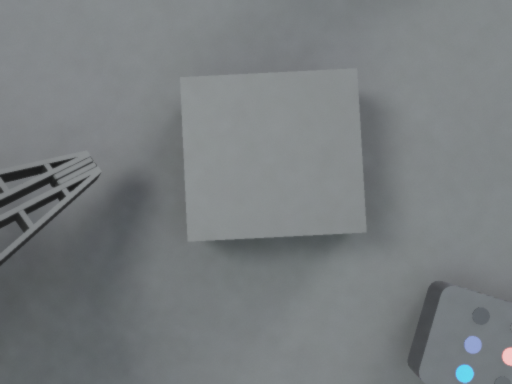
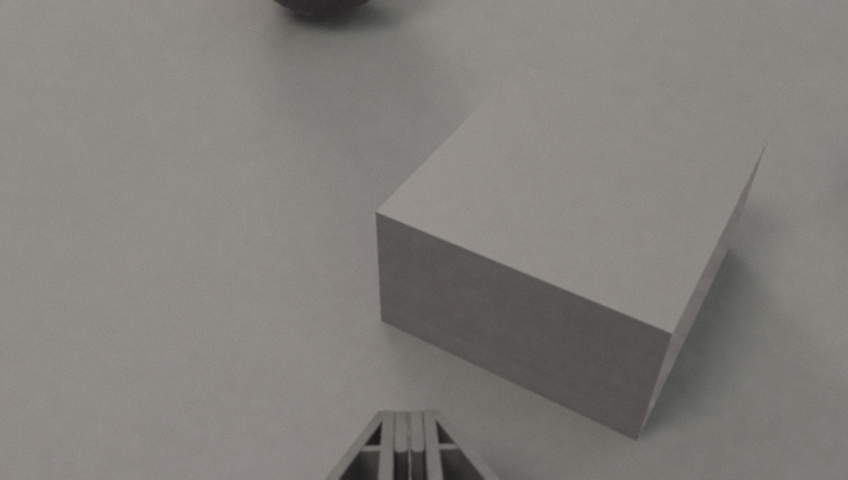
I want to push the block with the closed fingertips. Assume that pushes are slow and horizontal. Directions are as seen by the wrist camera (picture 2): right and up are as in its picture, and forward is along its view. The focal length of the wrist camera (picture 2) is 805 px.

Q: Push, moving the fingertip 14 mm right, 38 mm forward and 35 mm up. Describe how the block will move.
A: It slides, and turns clockwise by about 15° (seen from above).
